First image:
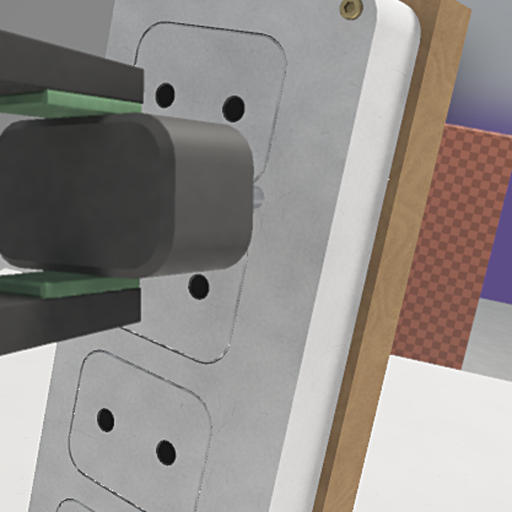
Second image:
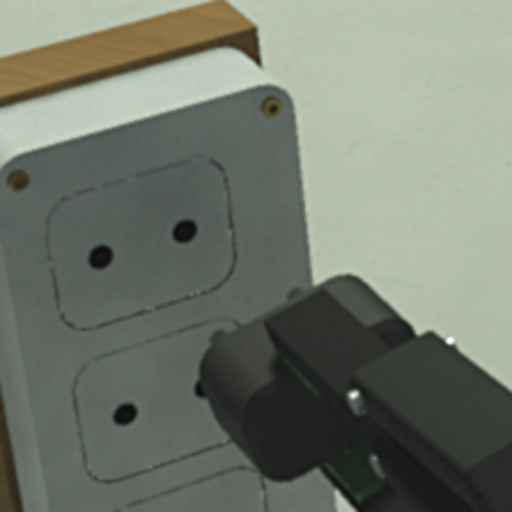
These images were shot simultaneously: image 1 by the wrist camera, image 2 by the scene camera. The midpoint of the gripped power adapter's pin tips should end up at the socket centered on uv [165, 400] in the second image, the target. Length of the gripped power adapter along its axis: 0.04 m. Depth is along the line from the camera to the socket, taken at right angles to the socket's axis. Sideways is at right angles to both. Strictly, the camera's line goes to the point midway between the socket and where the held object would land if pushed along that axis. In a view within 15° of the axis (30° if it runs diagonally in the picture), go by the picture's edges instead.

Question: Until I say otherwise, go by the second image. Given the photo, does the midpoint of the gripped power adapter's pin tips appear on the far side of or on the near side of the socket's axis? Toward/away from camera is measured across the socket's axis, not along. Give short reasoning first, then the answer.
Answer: The second image: leading end at [256, 316], socket at [165, 400]
The first image: leading end at [214, 196], socket at [165, 274]
Let g be the gap along the axis, d the offset away from the second image's camera, and s the offset to the right in the second image
s ≈ 26.4 mm
In the second image it looks -1.4 mm out along the axis: 0.6 g + 0.8 d - 0.03 s = -1.4
In the first image it looks -14.1 mm across the axis (down is positive): 0.99 d - 0.13 s = -14.1
Solving: g = 13.4 mm, d = -10.8 mm
So: near side
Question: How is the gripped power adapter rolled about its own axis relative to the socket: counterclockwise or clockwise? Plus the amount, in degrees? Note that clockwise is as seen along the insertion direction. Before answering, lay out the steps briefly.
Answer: Across its leading end, its midline runs from [209, 342] to [303, 290]
Matched to the socket, that would run from [206, 332] to [306, 300]
So it's rolled about 12° counterclockwise
So: counterclockwise, 12°
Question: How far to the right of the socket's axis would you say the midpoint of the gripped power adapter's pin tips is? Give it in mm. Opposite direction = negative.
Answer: 26.4
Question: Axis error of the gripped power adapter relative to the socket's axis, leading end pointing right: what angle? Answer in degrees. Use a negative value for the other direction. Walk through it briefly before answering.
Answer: Leading end at [256, 316]
10 mm back along its center line: [276, 337]
If it were straight, that would be at [276, 337]
The difference has a component of 0.0 px right
At about 4.81 px/mm, that's 0.0 / 4.81 = 0.0 mm
Its rear end leans asin(0.0 / 10) = 0° that way
So: 0
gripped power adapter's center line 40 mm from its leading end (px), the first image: [68, 194]
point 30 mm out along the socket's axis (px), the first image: [71, 284]
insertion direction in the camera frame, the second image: [-0.49, -0.43, 0.76]
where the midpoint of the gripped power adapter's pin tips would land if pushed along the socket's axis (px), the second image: [230, 289]
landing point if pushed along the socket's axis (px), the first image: [251, 197]
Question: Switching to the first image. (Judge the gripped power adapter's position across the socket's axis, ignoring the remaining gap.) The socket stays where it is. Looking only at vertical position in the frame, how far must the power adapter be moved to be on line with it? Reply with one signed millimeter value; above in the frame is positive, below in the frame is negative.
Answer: -15.7 mm
